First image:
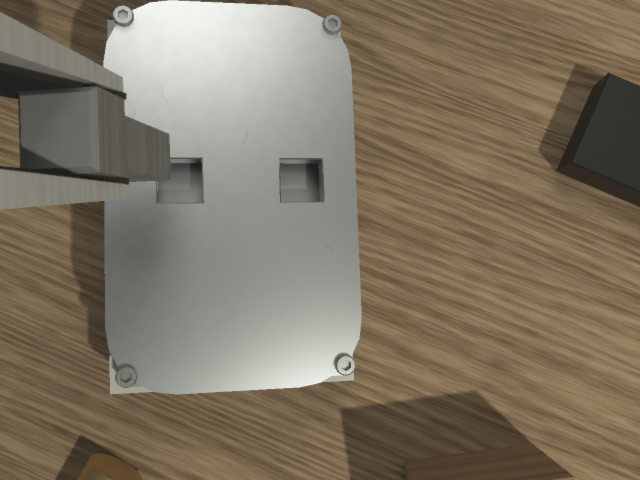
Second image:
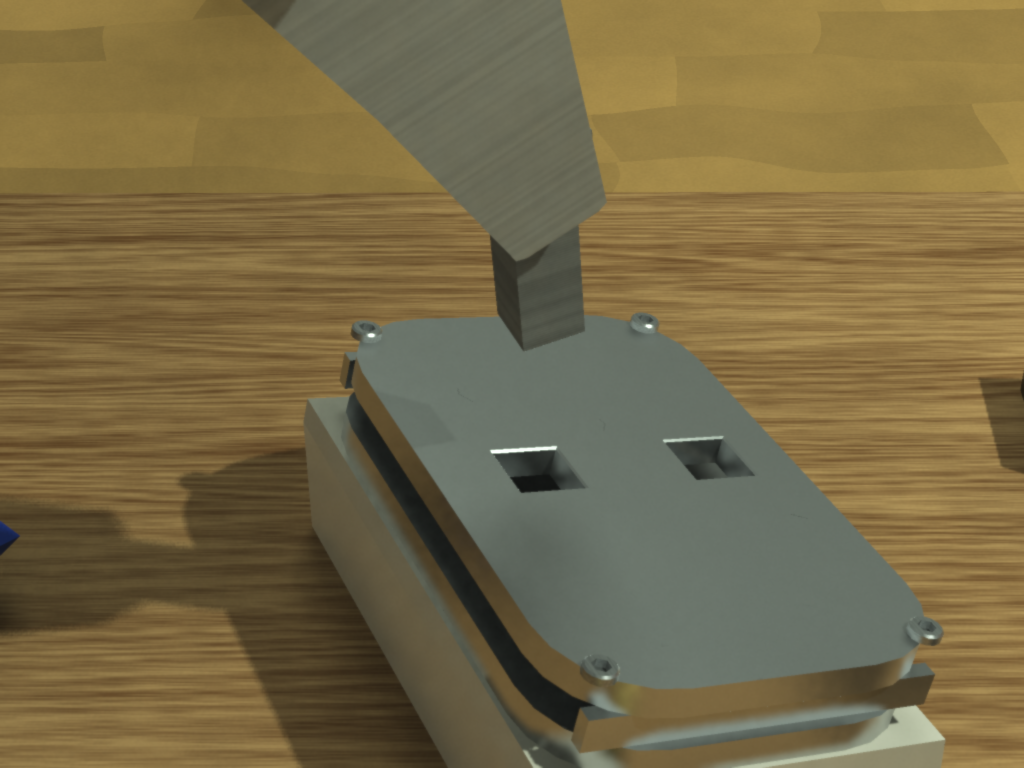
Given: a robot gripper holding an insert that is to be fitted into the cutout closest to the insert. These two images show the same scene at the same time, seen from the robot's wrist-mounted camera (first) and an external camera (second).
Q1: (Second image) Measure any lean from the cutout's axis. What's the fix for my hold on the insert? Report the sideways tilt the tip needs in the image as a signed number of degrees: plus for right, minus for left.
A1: -14°
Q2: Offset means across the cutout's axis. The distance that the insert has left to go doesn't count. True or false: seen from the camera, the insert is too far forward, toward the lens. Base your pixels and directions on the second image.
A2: True
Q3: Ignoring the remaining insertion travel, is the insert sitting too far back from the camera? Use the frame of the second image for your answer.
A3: No.
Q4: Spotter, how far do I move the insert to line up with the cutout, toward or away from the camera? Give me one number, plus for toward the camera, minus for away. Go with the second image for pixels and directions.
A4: -3 mm
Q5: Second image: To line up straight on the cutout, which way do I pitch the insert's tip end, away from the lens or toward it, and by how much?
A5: Toward the lens, 15°
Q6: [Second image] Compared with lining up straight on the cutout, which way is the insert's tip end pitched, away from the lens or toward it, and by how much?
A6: Away from the lens, 15°
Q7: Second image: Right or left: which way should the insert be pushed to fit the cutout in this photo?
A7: It should be pushed to the right.
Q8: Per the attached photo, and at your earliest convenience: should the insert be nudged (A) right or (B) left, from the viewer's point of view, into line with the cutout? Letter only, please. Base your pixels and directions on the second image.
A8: A
